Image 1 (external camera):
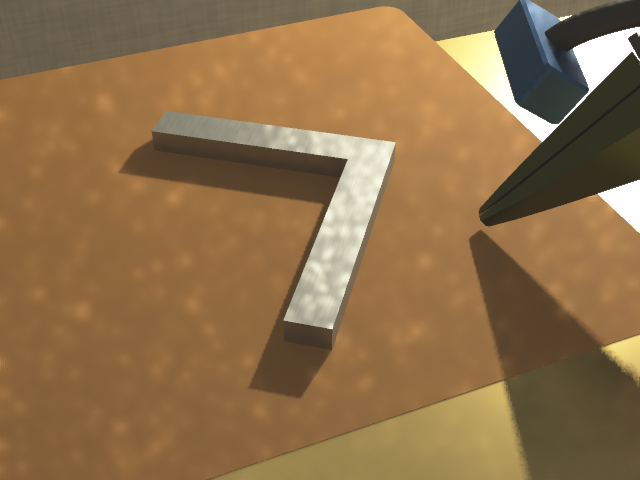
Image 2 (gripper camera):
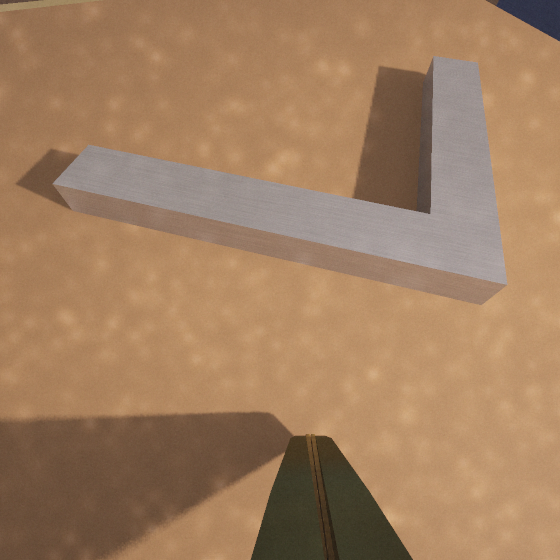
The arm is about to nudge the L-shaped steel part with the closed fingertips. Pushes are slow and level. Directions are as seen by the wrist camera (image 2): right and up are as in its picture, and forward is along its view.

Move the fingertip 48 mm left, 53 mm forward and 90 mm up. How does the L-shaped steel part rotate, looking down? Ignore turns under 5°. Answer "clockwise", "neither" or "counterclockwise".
clockwise

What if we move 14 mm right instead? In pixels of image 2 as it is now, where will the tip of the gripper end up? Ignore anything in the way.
(365, 441)
